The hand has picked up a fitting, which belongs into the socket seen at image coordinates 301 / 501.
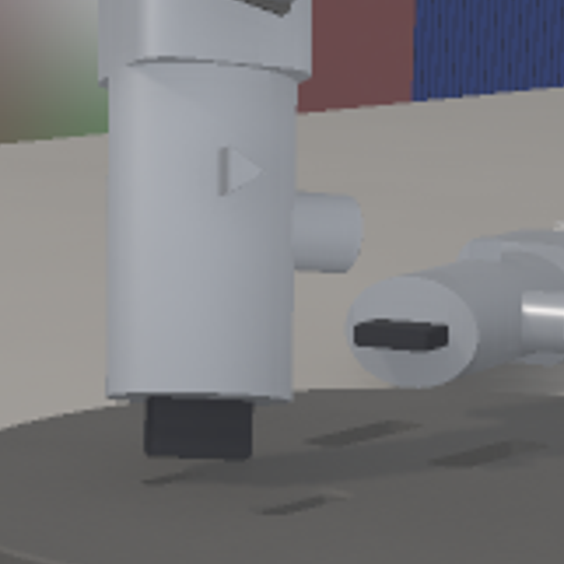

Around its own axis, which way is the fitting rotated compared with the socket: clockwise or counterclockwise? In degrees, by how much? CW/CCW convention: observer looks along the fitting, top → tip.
25 degrees clockwise
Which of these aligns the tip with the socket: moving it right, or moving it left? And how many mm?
10 mm right
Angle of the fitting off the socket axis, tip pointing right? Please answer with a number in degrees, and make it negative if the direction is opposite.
0
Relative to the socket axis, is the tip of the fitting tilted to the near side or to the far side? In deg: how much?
15 degrees to the near side
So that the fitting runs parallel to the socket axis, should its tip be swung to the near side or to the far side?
Far side
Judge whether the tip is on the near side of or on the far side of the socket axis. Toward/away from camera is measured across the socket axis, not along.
Far side
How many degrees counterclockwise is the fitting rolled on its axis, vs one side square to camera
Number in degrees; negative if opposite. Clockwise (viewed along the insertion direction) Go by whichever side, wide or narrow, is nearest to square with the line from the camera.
23
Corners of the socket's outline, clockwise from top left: (247, 509), (326, 489), (355, 494), (276, 515)
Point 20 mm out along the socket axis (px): (305, 282)
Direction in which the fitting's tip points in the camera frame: [-0.01, 0.99, 0.11]
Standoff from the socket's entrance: 2 mm
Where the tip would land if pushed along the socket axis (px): (198, 479)
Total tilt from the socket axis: 15 degrees
